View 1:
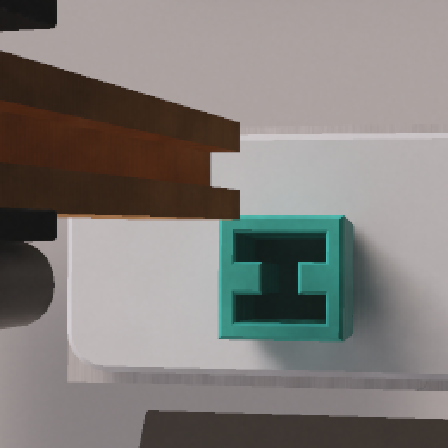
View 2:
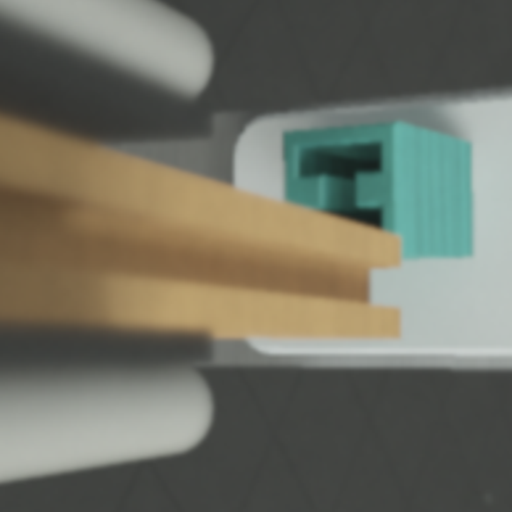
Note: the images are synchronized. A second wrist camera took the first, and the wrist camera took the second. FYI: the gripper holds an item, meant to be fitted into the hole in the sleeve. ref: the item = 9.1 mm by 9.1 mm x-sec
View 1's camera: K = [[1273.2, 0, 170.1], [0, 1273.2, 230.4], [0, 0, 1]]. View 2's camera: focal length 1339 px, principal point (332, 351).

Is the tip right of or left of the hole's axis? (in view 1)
left
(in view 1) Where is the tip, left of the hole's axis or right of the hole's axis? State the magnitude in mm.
left, 7 mm
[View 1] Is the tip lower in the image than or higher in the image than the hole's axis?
higher
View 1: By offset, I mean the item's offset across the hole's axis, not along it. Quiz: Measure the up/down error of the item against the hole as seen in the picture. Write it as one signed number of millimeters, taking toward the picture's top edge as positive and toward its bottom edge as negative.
+10 mm
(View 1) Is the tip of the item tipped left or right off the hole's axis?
right
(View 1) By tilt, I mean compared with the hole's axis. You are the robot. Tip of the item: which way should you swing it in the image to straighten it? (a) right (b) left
b
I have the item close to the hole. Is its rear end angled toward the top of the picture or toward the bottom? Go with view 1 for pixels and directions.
Bottom
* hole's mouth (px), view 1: (279, 277)
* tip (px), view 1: (194, 171)
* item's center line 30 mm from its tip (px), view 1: (70, 153)
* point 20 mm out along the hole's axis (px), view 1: (255, 276)
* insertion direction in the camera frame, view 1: [0.19, 0.04, 0.98]
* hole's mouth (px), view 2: (338, 190)
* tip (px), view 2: (354, 288)
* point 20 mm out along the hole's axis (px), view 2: (237, 175)
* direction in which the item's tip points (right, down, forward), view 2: [0.32, 0.00, 0.95]
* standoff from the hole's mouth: 11 mm
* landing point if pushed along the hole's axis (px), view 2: (403, 288)
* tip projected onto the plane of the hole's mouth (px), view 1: (213, 181)
